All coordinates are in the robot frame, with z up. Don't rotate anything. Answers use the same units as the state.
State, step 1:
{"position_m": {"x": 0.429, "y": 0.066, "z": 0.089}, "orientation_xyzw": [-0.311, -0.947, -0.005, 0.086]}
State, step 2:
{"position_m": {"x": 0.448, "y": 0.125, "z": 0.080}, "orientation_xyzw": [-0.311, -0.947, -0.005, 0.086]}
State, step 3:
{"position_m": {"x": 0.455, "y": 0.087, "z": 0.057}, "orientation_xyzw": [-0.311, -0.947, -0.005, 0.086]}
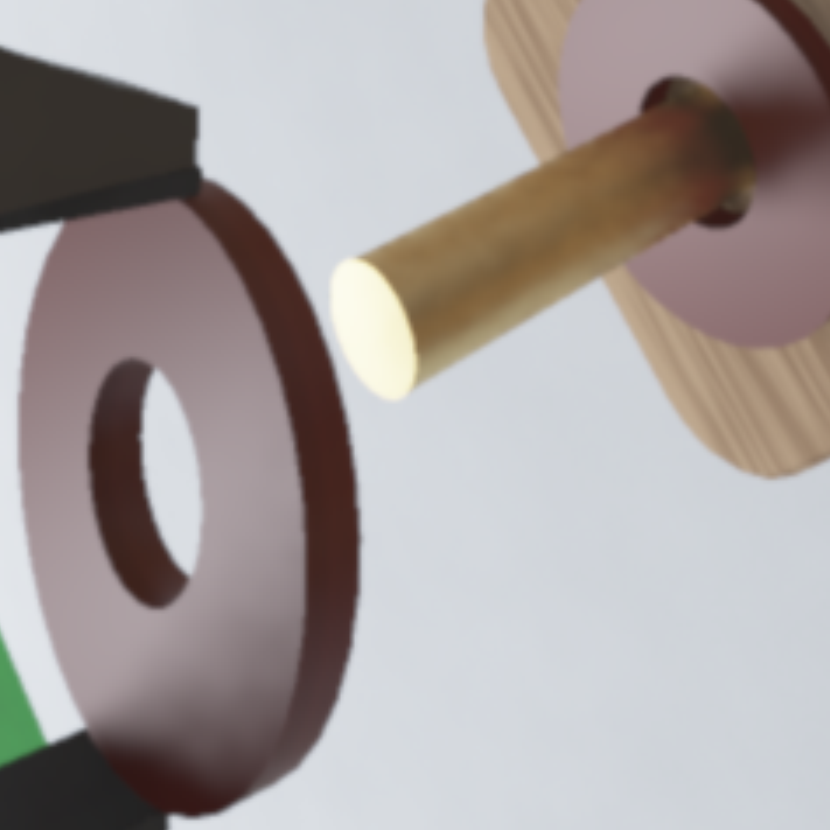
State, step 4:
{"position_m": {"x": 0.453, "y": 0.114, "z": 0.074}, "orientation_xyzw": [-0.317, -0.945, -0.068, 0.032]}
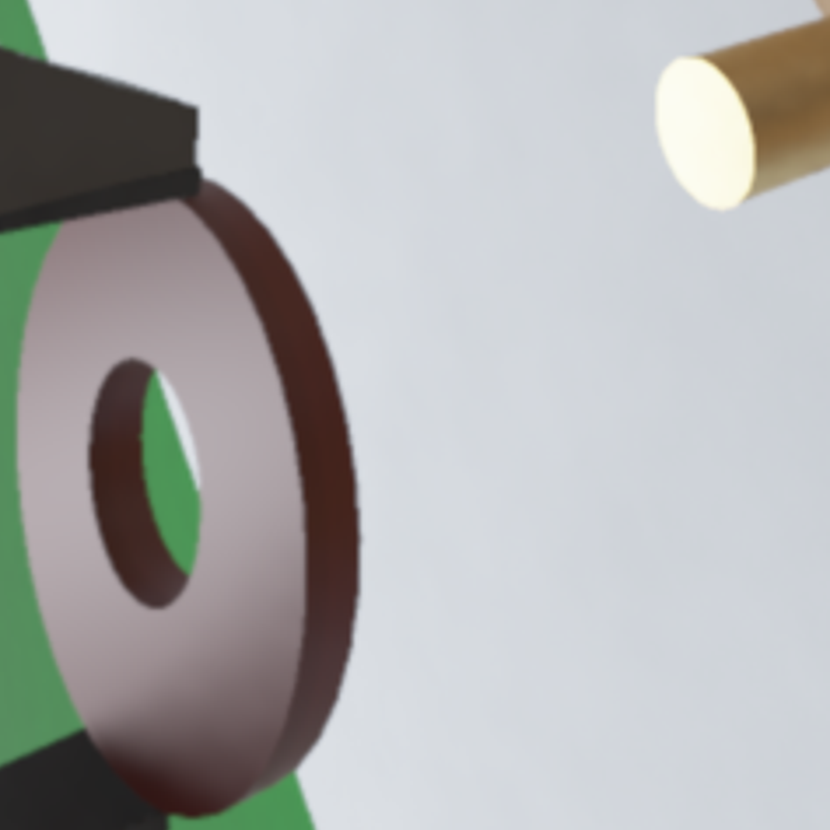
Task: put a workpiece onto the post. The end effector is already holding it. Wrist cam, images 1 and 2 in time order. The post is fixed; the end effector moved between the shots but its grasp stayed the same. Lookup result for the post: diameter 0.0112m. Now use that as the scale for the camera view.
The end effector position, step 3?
{"x": 0.455, "y": 0.087, "z": 0.057}
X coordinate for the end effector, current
0.453 m
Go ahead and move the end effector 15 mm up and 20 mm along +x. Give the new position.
{"x": 0.473, "y": 0.114, "z": 0.089}
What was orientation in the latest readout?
[-0.317, -0.945, -0.068, 0.032]
